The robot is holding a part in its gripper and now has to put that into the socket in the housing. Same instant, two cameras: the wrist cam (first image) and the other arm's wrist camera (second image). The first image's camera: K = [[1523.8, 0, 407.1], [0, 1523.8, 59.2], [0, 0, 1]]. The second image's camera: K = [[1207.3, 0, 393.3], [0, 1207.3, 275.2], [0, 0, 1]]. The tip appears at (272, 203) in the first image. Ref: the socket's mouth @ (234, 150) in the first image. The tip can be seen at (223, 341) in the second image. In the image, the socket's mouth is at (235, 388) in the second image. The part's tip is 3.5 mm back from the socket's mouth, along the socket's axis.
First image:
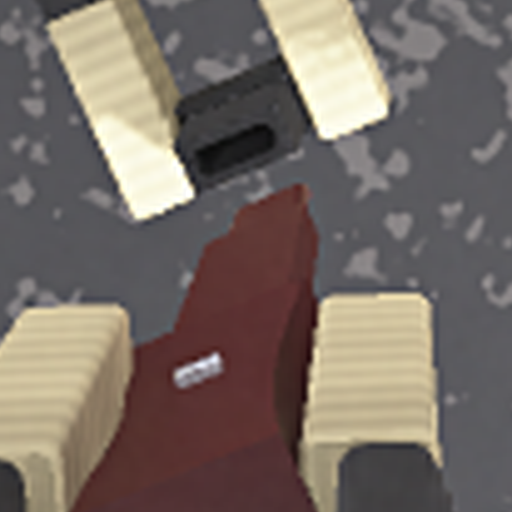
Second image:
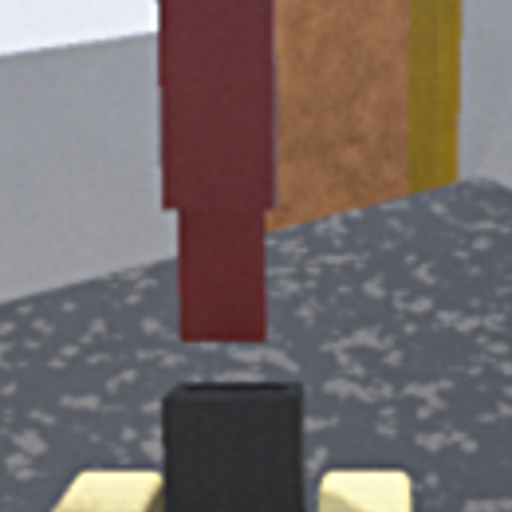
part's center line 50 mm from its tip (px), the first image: (226, 378)
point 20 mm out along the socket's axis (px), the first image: (214, 198)
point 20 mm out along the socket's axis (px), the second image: (231, 180)
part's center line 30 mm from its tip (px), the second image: (218, 41)
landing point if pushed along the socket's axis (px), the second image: (224, 374)
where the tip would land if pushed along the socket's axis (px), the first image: (274, 195)
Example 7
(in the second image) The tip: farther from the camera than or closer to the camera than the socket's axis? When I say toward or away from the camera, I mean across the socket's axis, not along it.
farther
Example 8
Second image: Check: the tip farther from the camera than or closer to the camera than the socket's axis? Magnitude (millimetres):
farther, 6.9 mm
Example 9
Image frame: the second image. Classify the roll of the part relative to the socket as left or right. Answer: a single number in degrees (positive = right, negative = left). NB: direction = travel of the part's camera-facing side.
0
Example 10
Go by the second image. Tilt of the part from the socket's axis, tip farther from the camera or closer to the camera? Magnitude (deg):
0°
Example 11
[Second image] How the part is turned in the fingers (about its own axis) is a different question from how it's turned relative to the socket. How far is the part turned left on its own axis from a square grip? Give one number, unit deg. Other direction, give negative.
-21
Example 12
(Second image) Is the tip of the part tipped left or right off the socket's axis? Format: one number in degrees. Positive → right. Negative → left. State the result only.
0
